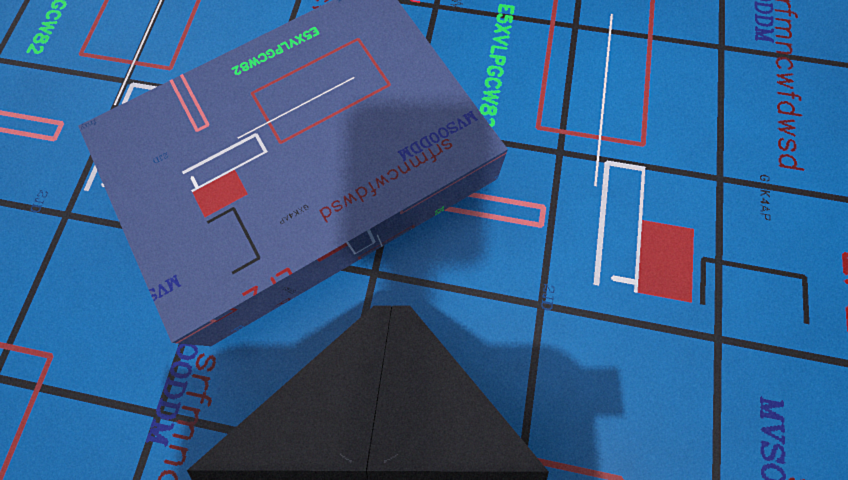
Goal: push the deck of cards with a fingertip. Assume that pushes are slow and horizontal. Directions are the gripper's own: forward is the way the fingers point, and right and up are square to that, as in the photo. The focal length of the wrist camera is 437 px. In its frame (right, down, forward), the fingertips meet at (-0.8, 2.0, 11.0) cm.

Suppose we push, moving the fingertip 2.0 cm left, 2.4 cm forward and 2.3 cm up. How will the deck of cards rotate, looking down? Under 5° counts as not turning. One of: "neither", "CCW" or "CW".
neither
